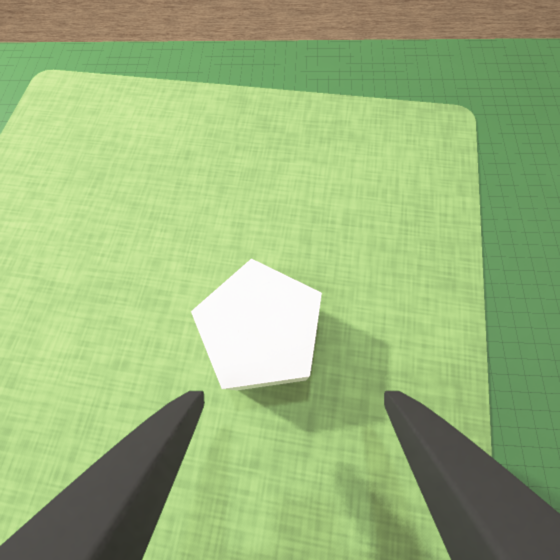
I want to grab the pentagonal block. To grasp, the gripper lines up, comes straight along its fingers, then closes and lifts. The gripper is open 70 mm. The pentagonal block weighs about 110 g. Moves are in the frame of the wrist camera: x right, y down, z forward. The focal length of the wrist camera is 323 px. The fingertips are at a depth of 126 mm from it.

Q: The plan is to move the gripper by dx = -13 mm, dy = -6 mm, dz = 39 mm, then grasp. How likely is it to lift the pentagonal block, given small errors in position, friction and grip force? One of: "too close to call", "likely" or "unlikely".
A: likely

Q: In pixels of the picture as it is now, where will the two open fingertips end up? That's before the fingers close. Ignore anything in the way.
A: (197, 357) and (334, 357)

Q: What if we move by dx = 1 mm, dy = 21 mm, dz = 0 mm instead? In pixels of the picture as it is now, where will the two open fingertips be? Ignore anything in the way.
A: (206, 450) and (386, 451)

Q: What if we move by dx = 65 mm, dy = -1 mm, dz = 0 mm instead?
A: (368, 393) and (551, 394)
